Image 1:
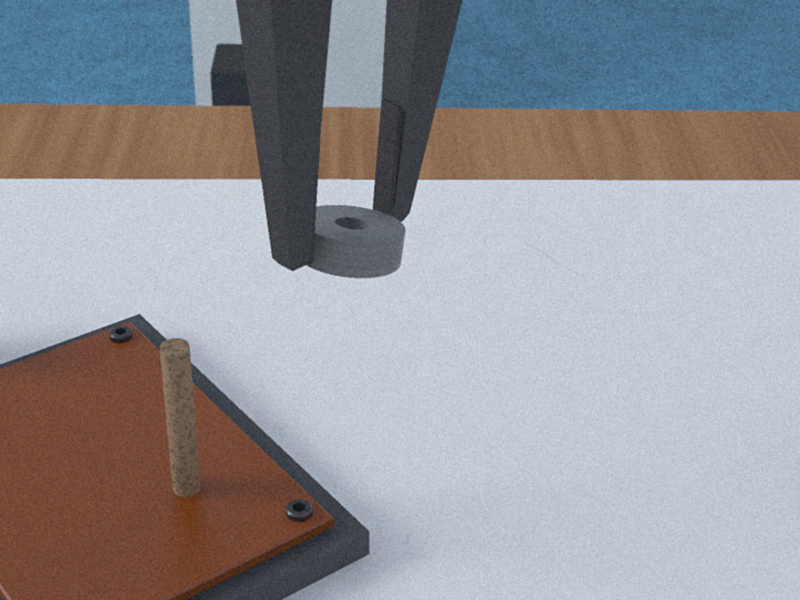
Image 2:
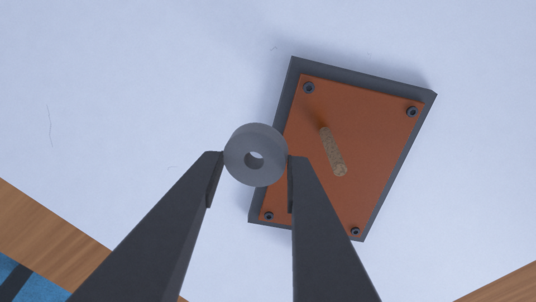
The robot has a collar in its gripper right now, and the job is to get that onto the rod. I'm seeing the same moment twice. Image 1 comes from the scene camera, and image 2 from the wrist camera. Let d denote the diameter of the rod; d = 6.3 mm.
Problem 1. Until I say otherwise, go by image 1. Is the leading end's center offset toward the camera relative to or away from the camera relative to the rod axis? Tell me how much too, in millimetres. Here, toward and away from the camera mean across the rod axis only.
Away, 13.1 mm

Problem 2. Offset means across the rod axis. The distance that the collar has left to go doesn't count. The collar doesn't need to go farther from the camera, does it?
No, it doesn't.

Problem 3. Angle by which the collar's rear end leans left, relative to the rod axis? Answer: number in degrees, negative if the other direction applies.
-7

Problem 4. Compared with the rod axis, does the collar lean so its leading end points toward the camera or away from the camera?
Toward

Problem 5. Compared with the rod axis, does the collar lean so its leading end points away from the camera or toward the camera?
Toward

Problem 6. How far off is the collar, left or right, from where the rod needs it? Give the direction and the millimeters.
37.6 mm right

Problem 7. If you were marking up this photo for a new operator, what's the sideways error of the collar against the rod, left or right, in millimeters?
Right, 37.6 mm

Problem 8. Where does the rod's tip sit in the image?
[174, 346]

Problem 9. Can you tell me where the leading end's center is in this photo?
[347, 258]

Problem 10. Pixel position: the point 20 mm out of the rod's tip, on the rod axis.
[167, 266]

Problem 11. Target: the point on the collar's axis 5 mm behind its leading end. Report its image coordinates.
[350, 236]

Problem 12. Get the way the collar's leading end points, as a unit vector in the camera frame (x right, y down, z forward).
[-0.13, 0.91, 0.38]

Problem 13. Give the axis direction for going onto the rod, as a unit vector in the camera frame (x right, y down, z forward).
[-0.02, 0.83, 0.55]

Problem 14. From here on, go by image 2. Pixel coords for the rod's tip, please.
[340, 170]

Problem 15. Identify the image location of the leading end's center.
[258, 149]

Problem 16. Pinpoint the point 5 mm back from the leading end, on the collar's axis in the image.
[255, 156]

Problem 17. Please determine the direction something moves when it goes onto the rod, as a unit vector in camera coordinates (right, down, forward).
[-0.03, -0.48, 0.88]

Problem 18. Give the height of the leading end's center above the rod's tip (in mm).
12.2 mm

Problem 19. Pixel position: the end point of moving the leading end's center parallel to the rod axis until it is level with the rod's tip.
[258, 135]

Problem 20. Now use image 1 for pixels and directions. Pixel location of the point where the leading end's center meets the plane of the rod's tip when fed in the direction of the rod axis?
[347, 305]

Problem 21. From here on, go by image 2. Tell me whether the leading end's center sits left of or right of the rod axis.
Left

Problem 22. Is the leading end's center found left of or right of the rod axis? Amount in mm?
Left, 30.6 mm
